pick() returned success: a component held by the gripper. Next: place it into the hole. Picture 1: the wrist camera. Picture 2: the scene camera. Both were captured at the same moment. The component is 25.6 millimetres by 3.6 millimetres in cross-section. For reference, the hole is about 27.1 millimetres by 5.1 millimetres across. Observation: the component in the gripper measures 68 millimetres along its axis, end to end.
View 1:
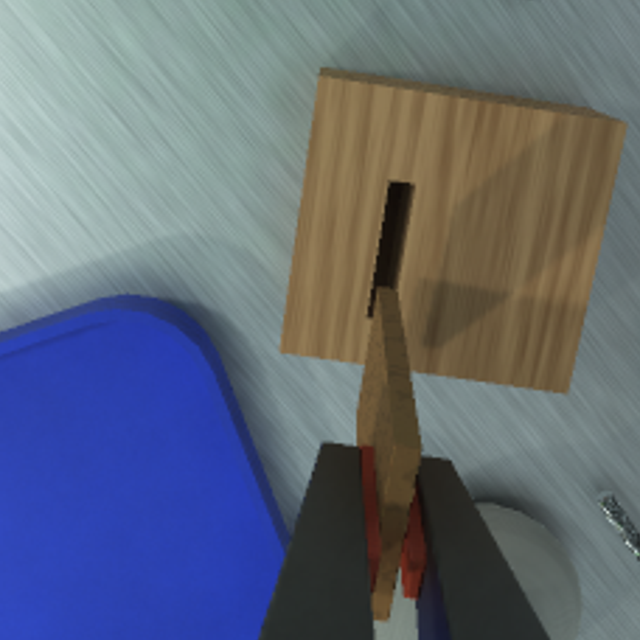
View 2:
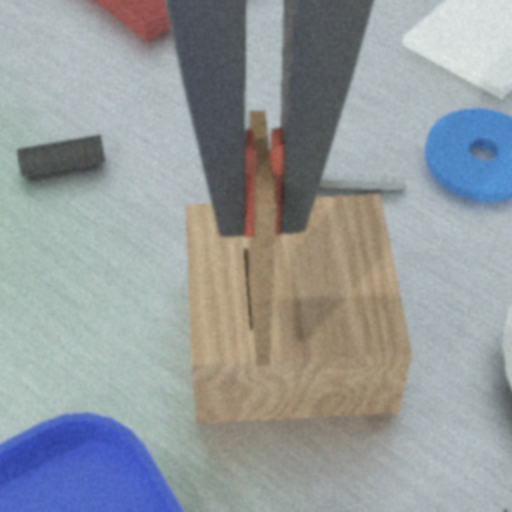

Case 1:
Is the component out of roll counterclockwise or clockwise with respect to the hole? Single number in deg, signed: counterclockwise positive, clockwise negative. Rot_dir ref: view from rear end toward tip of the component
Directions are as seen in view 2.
0

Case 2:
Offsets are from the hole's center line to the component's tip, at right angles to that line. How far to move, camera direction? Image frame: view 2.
17.1 mm away from the camera.

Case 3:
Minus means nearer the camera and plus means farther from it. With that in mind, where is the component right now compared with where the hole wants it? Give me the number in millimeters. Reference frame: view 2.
-17.1 mm

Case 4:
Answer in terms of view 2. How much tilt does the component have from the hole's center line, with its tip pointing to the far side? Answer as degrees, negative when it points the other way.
3

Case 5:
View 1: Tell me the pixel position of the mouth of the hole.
x=390, y=252

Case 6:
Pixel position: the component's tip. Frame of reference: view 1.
x=376, y=352

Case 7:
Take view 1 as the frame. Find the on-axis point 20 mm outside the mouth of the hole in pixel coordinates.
x=396, y=276

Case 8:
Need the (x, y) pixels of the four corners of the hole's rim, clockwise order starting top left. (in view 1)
x=389, y=180, x=416, y=184, x=392, y=321, x=366, y=318

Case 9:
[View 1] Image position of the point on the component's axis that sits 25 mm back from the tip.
x=380, y=405

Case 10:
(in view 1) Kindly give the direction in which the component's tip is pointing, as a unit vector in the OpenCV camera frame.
[0.02, -0.32, 0.95]

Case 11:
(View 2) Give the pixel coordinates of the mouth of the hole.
x=255, y=287

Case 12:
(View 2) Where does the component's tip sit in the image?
x=259, y=321

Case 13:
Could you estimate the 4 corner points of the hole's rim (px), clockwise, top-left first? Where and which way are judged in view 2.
x=242, y=248, x=260, y=247, x=268, y=329, x=249, y=330

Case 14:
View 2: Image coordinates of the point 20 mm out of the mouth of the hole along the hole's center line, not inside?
x=255, y=244

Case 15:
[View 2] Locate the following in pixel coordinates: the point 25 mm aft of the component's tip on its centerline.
x=260, y=268

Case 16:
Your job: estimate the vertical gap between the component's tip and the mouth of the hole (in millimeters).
10.1

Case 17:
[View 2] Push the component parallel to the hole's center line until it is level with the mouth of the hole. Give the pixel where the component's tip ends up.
x=258, y=341

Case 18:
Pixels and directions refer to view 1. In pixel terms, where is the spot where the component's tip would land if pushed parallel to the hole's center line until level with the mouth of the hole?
x=374, y=337

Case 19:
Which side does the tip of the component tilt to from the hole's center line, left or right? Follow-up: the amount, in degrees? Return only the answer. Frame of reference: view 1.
1° right
